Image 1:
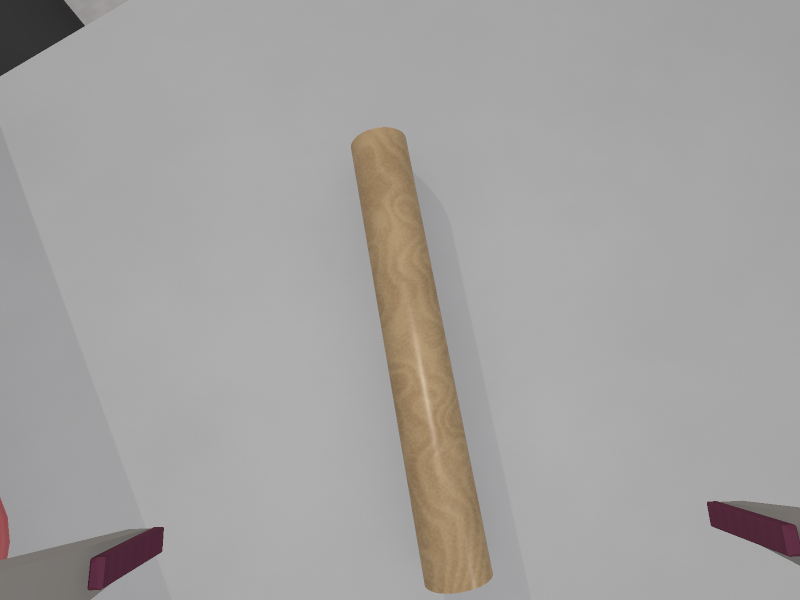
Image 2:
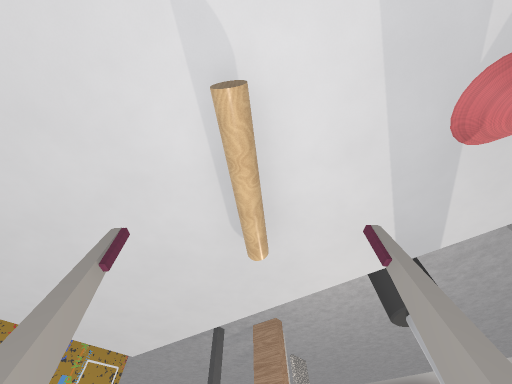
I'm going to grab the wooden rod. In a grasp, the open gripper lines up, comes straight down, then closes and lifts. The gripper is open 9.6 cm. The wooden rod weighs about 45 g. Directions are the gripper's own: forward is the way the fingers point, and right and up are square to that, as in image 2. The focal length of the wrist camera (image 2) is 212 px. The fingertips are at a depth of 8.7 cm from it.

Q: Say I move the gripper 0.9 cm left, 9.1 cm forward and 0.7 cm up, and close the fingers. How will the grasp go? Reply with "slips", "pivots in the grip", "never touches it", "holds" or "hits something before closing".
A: holds

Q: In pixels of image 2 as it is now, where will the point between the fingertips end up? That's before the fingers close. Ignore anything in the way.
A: [236, 130]

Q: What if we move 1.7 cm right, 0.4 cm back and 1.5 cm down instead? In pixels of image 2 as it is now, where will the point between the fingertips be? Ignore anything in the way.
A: [287, 258]

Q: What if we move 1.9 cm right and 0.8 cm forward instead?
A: [291, 214]

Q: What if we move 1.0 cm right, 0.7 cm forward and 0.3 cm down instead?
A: [272, 222]

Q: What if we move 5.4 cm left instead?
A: [113, 230]

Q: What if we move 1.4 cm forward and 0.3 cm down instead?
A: [248, 211]

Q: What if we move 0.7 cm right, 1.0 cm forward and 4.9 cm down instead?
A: [260, 273]

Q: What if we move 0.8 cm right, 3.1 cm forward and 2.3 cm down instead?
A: [262, 216]
